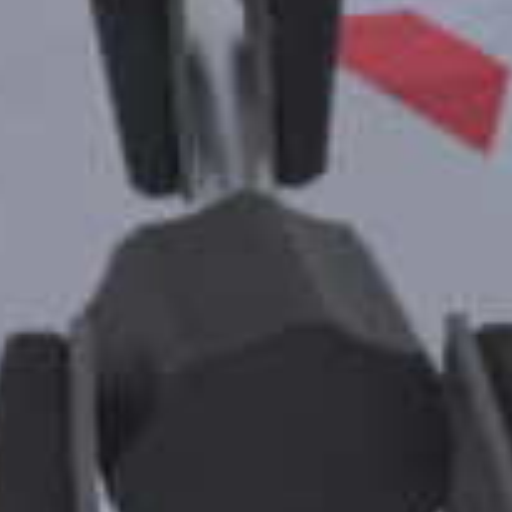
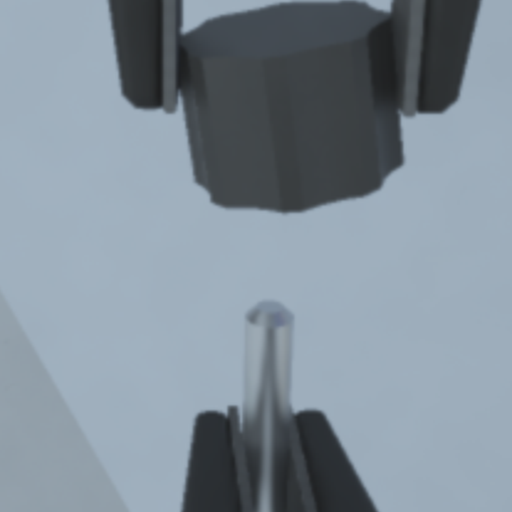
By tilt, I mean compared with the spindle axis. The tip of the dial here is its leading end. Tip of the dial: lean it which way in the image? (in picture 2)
Left
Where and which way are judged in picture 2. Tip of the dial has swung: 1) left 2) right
2
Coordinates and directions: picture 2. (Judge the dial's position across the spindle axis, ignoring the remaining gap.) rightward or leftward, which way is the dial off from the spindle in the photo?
rightward
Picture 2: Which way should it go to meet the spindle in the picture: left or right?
Left
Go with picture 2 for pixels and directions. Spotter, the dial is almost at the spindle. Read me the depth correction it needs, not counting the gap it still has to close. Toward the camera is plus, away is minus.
-2.3 mm
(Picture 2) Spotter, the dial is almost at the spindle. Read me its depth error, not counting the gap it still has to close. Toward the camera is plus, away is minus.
+2.3 mm
